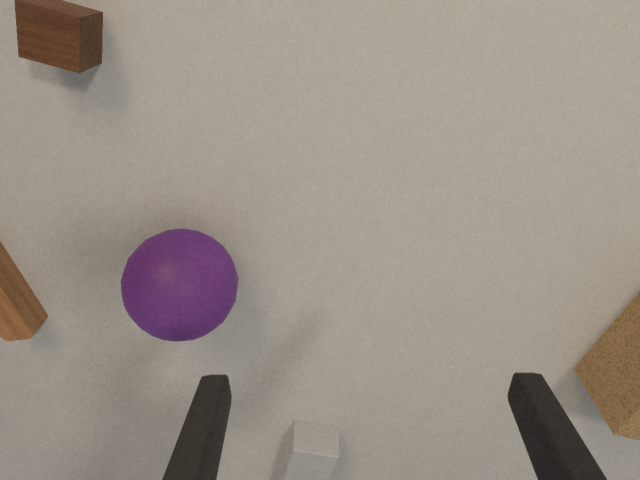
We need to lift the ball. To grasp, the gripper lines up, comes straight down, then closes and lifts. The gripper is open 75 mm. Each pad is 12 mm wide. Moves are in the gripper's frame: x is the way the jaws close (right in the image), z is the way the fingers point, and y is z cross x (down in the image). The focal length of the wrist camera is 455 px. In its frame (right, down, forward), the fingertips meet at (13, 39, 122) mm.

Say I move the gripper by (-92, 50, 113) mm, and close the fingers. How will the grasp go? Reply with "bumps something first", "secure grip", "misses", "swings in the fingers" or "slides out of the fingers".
secure grip
